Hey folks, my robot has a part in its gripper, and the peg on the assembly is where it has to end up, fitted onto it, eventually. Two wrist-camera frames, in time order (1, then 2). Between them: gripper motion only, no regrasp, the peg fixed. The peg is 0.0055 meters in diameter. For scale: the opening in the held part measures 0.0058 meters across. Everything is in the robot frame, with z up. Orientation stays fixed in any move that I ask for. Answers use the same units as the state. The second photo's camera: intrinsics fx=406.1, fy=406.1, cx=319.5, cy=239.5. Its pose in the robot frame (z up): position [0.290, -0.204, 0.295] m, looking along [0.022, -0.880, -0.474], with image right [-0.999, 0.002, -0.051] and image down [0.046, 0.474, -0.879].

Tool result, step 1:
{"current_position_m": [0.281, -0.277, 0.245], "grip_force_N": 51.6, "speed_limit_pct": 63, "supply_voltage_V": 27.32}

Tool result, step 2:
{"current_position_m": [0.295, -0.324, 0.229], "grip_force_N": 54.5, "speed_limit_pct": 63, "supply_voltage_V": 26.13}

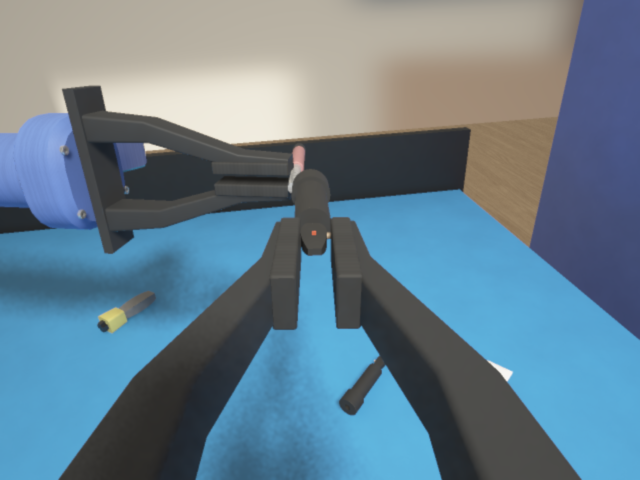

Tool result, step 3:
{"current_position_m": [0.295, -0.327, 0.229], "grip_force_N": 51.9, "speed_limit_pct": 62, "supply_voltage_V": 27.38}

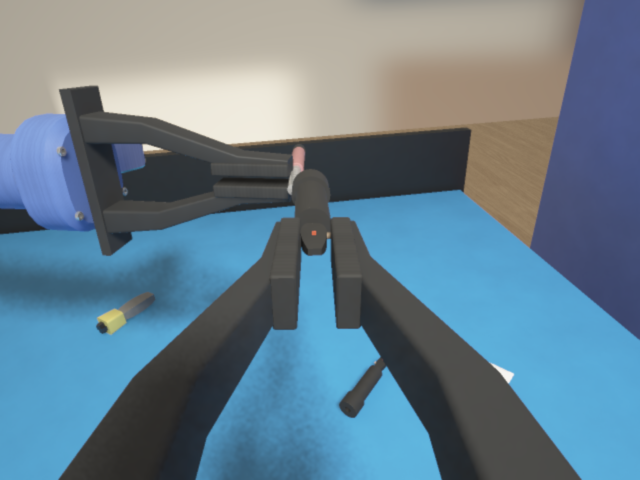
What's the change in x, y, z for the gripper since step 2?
[0.000, -0.003, 0.000]
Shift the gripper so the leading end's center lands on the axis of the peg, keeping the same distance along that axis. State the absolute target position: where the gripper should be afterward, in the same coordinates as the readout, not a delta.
[0.303, -0.327, 0.228]
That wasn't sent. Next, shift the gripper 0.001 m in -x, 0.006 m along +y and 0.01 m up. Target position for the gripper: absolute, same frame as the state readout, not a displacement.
[0.294, -0.321, 0.239]
